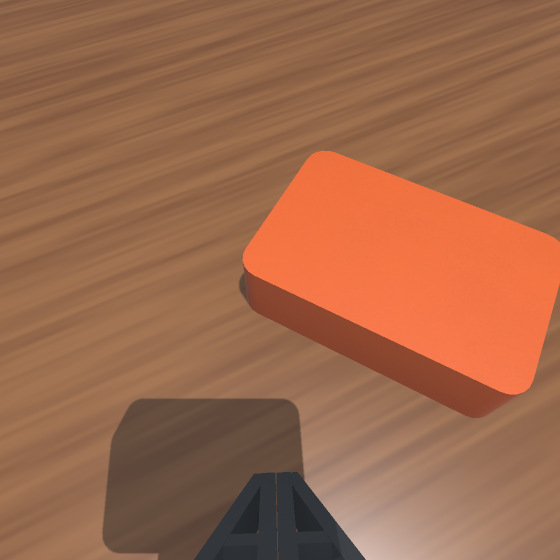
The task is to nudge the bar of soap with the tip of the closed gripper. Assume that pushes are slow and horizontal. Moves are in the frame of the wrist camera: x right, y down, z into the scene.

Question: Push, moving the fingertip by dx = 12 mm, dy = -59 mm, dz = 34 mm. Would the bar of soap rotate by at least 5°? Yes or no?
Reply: Yes

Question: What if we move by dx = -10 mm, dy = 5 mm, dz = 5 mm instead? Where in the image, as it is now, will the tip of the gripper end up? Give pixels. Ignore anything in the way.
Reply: [234, 499]

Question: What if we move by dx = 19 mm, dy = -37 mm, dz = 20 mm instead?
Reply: [344, 327]
